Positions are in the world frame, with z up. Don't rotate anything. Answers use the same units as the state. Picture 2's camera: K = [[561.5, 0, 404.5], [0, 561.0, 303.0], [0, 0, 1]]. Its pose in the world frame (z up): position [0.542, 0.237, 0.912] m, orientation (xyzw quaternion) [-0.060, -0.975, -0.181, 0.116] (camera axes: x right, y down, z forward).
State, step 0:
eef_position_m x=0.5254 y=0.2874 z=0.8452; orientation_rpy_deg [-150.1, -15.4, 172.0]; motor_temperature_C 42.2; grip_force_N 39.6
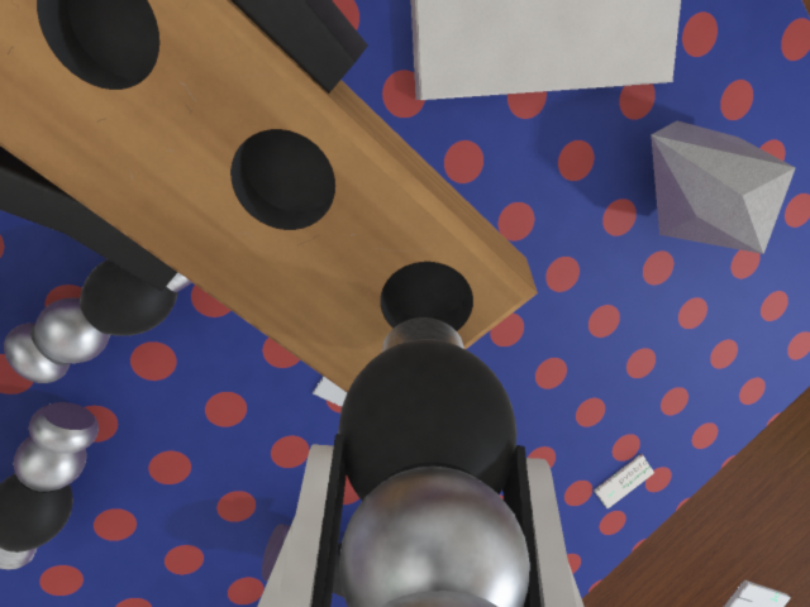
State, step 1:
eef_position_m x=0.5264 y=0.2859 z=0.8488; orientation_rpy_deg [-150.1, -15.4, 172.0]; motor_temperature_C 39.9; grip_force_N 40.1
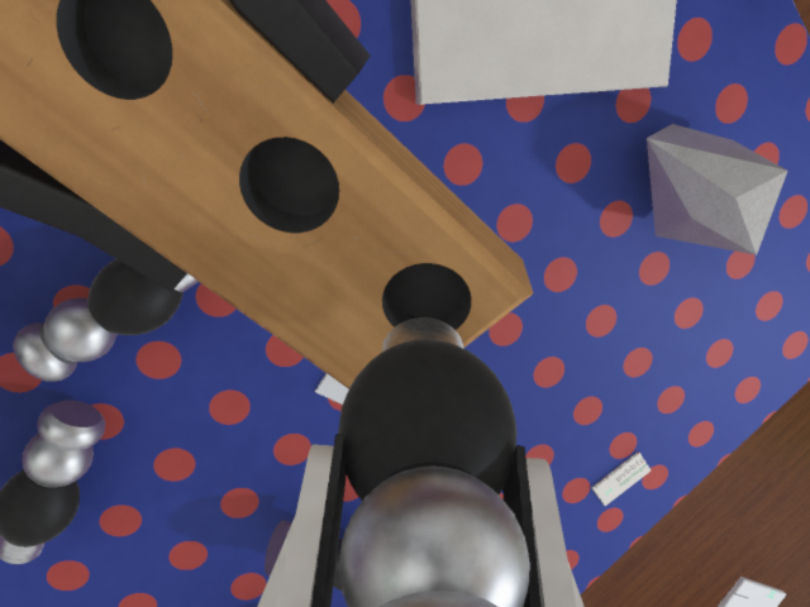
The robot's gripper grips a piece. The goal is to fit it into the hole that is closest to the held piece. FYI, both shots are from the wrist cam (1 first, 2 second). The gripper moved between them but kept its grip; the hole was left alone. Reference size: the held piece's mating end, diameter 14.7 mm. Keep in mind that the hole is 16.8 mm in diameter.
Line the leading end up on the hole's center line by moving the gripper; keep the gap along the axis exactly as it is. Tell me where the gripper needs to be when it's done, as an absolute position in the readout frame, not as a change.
x=0.5257 y=0.2808 z=0.8500
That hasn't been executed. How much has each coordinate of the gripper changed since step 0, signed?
x=0.0010 y=-0.0015 z=0.0036
